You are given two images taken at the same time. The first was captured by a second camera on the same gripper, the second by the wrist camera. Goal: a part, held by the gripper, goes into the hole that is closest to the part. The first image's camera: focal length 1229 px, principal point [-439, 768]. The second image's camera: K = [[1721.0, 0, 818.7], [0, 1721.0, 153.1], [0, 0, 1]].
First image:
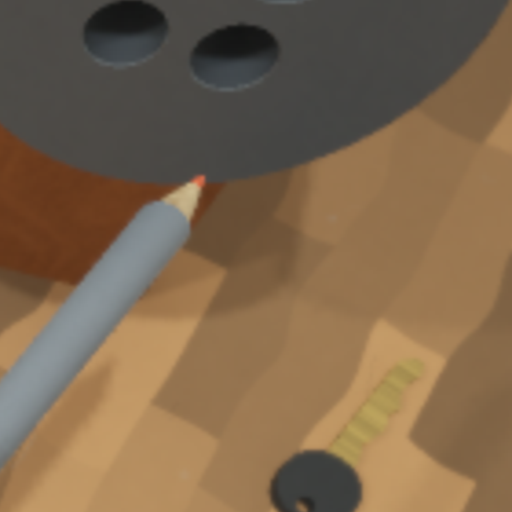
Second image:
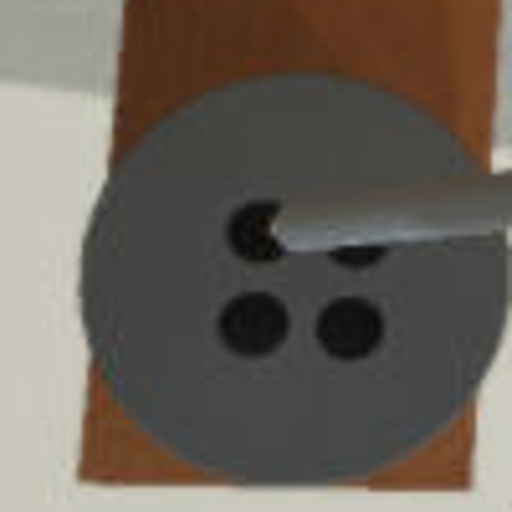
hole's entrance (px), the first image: [233, 58]
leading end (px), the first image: [201, 177]
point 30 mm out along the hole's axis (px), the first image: [192, 244]
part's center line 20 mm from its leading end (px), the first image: [118, 280]
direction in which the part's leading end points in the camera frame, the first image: [0.64, -0.75, 0.17]
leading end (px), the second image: [270, 229]
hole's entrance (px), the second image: [261, 229]
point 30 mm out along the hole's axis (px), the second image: [263, 206]
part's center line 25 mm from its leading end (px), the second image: [344, 220]
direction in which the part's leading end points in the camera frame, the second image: [-0.65, 0.09, 0.75]
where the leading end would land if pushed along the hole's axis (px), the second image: [269, 245]
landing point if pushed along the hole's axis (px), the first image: [232, 42]
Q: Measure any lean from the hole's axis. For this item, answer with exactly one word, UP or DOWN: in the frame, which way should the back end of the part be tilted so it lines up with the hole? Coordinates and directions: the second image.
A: UP
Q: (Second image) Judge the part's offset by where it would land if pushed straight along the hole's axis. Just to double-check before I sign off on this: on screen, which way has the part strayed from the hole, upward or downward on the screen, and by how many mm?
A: Downward, 2.5 mm
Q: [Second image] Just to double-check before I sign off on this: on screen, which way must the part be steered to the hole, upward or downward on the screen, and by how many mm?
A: Upward, 2.5 mm
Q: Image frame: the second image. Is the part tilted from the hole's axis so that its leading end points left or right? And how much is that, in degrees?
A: 23° left
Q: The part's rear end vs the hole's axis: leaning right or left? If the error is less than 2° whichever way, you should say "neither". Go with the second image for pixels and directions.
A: right
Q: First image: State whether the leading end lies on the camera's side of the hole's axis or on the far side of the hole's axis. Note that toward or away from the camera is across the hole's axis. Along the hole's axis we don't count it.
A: camera's side
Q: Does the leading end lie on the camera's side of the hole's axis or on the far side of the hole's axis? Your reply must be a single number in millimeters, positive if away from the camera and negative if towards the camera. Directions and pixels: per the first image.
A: -2.8
